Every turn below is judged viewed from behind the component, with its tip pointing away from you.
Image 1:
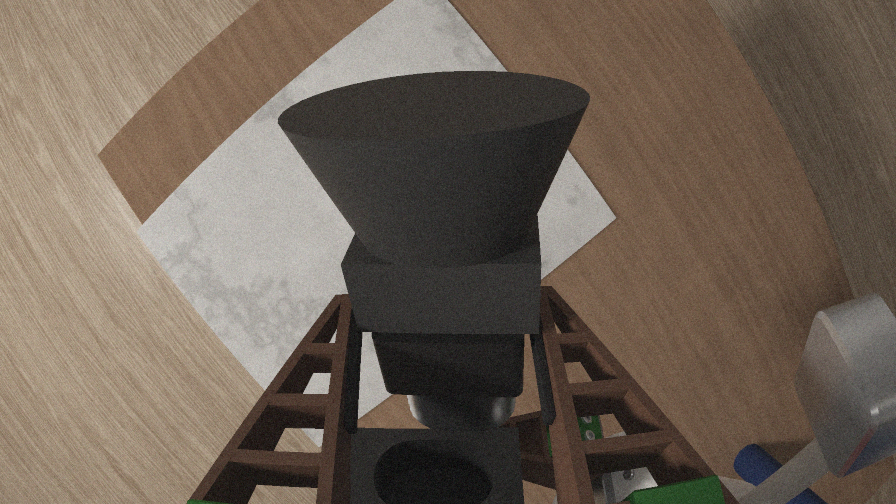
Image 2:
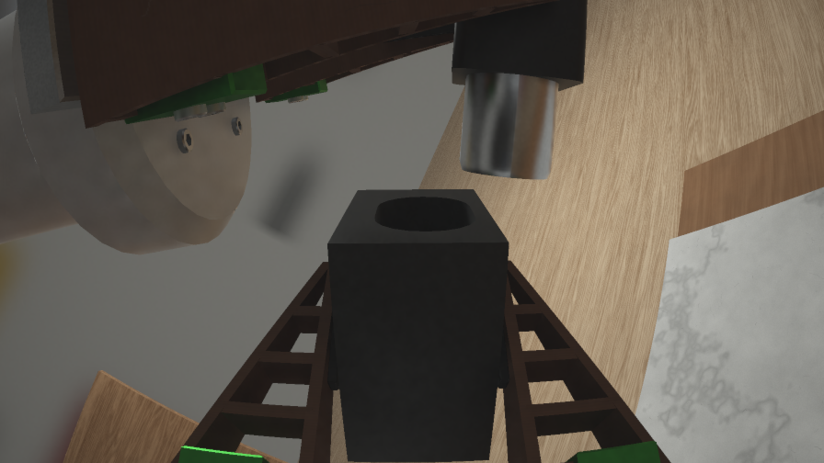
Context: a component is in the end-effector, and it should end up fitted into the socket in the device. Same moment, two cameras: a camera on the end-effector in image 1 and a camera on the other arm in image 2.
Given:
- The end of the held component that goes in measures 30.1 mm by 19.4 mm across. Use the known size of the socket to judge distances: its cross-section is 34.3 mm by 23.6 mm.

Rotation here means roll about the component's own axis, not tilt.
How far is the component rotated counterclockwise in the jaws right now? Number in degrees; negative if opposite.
-9
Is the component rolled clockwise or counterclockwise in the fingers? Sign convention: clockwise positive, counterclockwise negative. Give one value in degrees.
9
